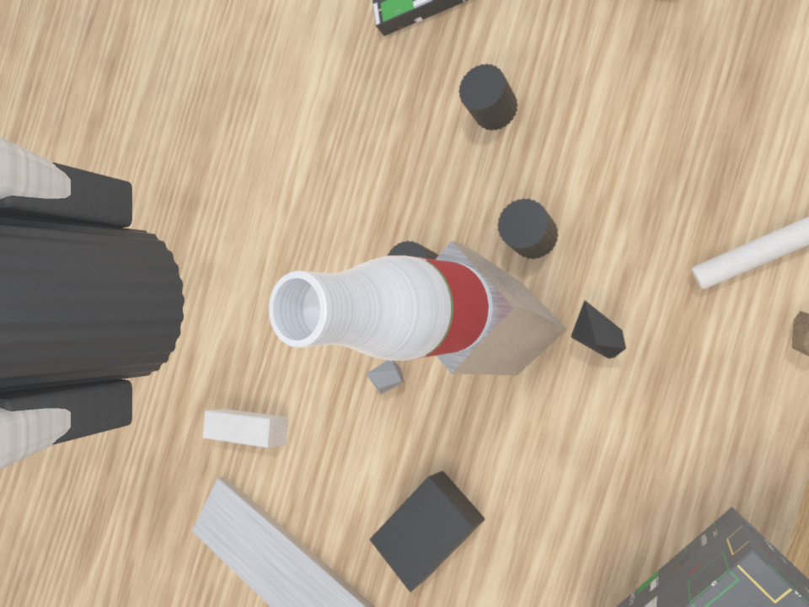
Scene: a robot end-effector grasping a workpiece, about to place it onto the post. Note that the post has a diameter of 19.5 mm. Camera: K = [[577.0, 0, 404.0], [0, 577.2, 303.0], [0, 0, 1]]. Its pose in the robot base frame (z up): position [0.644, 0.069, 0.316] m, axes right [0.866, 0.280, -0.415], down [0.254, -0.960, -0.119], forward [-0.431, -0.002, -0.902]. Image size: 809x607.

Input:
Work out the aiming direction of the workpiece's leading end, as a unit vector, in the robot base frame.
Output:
[0.09, 0.14, -0.99]
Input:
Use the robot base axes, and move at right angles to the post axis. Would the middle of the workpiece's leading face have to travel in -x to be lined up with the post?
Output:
Yes
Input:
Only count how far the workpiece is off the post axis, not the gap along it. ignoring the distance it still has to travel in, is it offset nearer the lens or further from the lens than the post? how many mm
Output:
nearer the lens, 5 mm
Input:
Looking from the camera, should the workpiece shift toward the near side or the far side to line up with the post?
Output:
Far side
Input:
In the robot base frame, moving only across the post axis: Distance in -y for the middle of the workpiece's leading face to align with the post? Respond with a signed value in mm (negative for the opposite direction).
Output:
3
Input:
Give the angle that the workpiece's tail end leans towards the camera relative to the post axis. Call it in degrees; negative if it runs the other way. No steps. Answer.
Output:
0.0
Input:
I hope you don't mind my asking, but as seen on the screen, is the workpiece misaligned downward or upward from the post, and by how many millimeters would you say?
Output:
Upward, 1 mm
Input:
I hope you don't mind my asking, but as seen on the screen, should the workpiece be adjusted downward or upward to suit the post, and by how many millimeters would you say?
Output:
Downward, 1 mm
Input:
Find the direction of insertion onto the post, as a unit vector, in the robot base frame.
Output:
[0.09, 0.14, -0.99]
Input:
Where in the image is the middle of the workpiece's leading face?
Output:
(136, 303)
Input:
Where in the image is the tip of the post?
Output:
(295, 309)
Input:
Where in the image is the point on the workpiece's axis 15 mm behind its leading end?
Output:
(49, 303)
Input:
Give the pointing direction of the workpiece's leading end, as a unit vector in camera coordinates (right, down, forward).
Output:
[0.52, 0.00, 0.85]
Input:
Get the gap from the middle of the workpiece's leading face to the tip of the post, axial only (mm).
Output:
48
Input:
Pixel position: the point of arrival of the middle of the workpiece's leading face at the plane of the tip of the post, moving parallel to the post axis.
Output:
(311, 303)
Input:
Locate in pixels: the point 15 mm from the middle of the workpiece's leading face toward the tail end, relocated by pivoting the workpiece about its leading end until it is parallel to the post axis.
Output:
(49, 303)
